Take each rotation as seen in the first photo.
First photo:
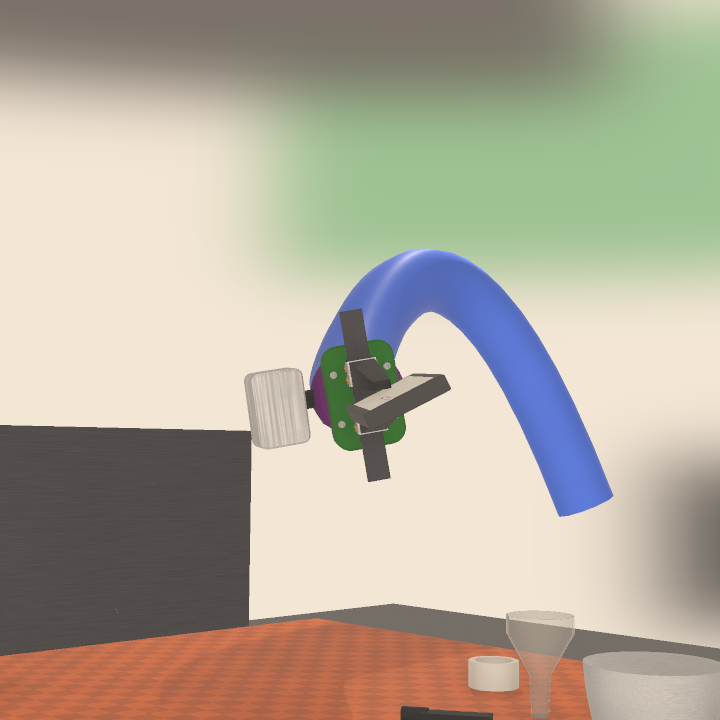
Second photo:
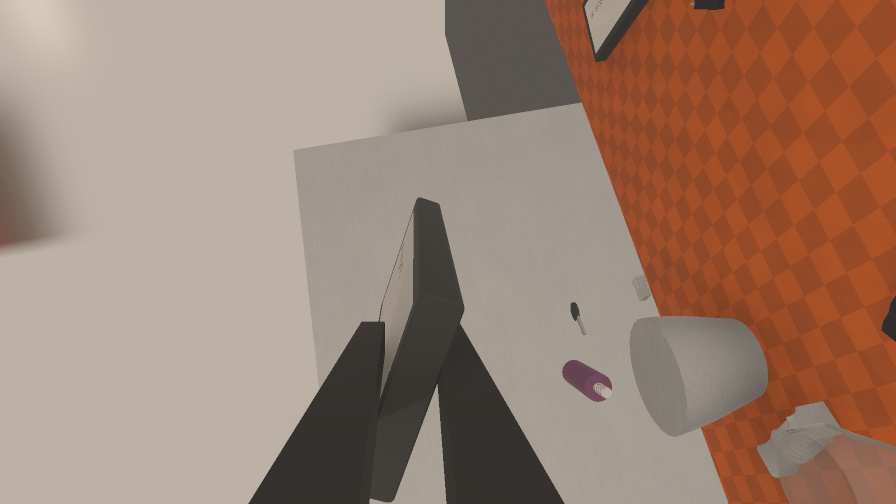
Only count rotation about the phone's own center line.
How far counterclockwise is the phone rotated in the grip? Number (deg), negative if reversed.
17.2
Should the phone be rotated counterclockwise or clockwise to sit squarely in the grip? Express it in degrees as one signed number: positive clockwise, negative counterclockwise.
17.2
